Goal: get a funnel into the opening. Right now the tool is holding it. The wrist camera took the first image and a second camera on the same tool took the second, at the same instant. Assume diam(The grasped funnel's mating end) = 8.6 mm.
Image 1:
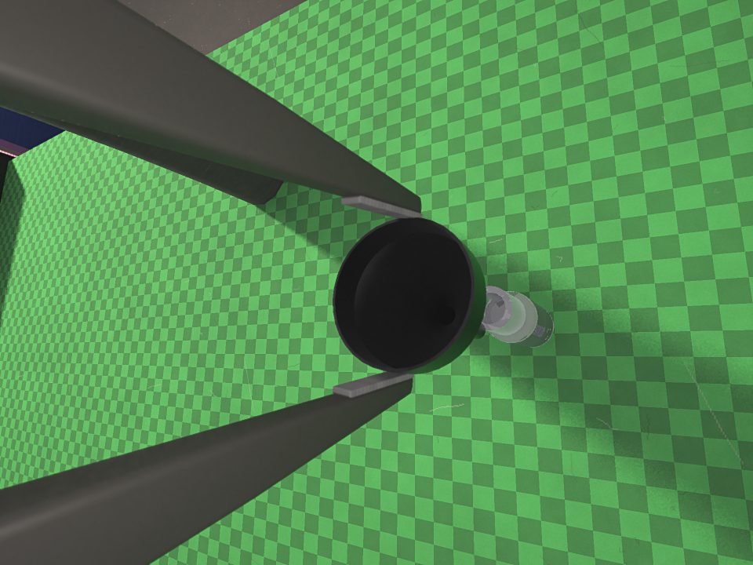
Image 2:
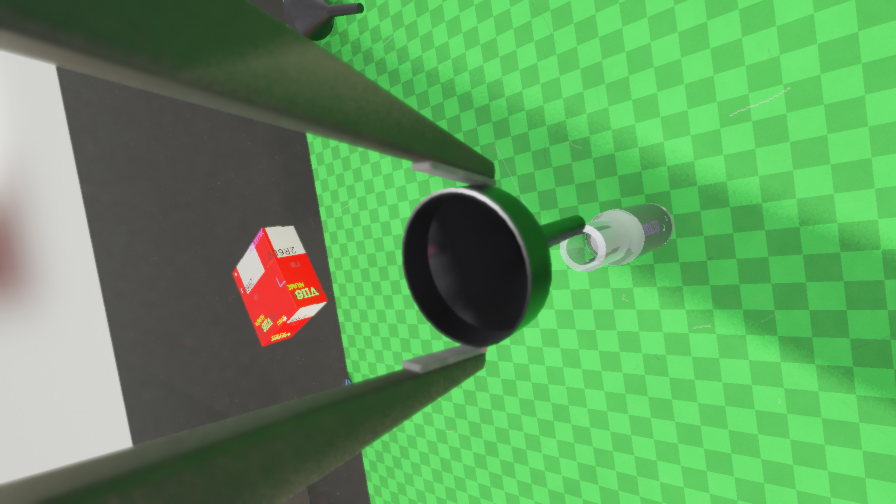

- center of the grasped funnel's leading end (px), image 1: [476, 330]
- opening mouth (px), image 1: [489, 308]
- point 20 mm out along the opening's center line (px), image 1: [474, 301]
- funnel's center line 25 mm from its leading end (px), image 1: [455, 320]
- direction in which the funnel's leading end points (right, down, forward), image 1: [0.50, 0.24, 0.83]
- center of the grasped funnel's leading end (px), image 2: [576, 224]
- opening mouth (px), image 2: [581, 248]
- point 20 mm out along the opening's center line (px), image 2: [558, 256]
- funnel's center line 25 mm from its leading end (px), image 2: [544, 236]
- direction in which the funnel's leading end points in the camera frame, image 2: [0.64, -0.21, 0.74]
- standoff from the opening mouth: 8.1 mm
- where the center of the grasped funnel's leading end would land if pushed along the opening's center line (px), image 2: [585, 222]
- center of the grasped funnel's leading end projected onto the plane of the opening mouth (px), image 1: [483, 332]
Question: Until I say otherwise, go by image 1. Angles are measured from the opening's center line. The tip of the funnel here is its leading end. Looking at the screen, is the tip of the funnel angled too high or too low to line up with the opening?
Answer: Too low
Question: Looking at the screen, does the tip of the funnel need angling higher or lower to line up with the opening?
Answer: Higher
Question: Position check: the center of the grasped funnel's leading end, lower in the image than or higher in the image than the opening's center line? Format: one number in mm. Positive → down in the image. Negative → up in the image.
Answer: 10.2
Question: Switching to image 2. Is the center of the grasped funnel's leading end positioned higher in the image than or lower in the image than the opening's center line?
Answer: higher
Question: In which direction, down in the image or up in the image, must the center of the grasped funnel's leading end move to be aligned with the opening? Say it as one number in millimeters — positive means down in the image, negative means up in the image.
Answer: 9.3
